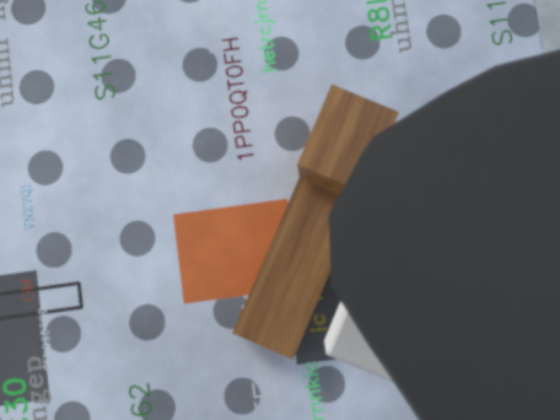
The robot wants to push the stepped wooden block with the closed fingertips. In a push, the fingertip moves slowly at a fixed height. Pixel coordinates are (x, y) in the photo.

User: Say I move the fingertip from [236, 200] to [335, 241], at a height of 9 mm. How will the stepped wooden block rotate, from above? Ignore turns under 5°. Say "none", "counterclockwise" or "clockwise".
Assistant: counterclockwise
